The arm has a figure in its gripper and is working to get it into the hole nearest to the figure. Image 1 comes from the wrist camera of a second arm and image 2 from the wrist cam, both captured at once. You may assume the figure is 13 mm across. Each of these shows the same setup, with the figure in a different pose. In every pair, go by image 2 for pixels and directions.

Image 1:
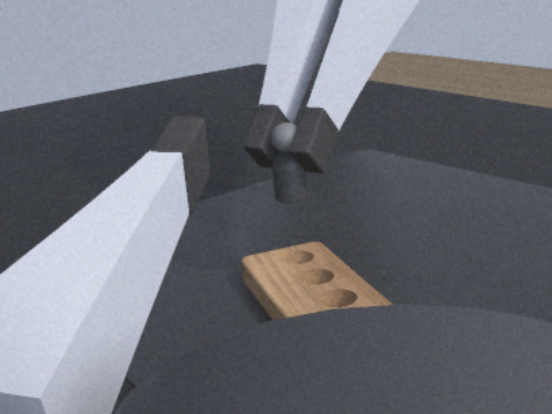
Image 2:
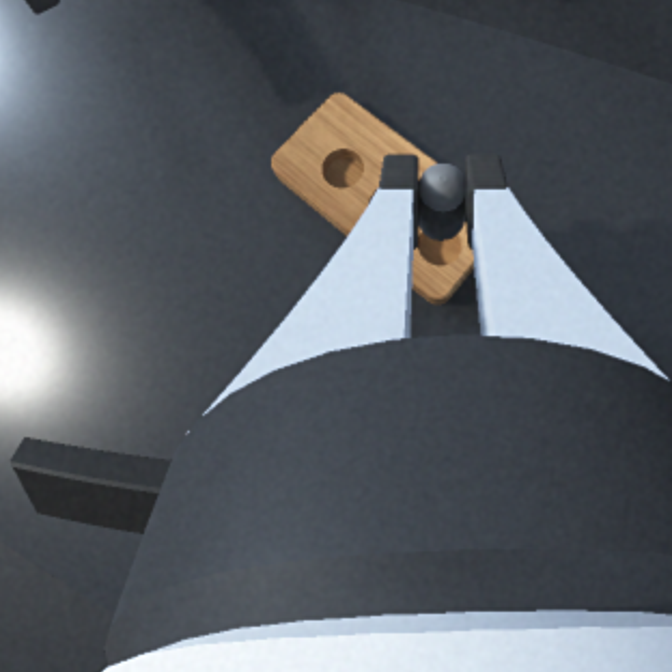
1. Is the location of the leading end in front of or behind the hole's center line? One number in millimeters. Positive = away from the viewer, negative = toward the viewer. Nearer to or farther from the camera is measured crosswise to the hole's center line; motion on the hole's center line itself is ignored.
0.0
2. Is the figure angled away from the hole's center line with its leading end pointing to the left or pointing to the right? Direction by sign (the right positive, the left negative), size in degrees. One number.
0.0
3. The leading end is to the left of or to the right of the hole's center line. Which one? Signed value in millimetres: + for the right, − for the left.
0.0
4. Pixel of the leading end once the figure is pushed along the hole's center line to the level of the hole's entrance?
[440, 244]

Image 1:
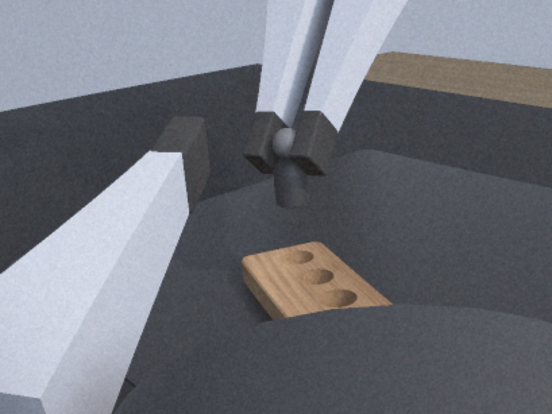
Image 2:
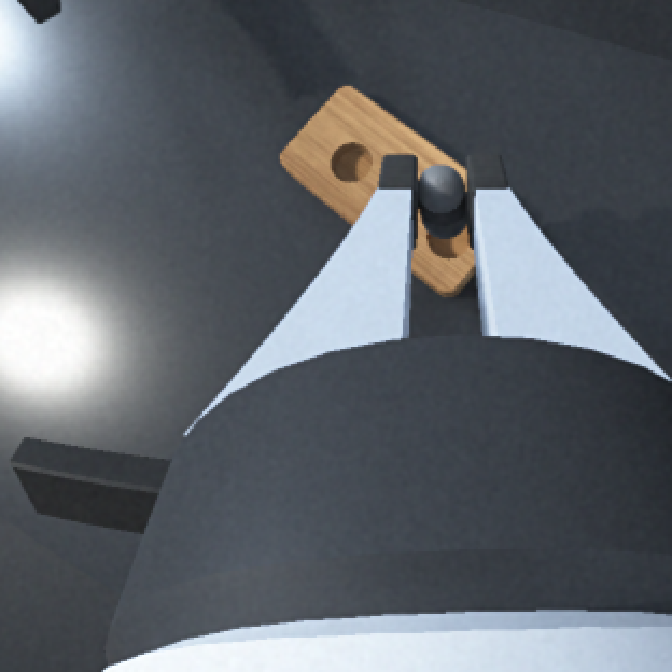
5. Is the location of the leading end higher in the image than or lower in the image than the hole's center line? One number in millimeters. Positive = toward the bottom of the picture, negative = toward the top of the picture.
0.2
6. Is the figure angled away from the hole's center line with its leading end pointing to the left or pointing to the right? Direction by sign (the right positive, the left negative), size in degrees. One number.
-0.2
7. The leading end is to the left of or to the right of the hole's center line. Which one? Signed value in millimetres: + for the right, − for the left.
-0.2
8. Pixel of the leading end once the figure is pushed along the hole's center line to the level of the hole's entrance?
[448, 237]
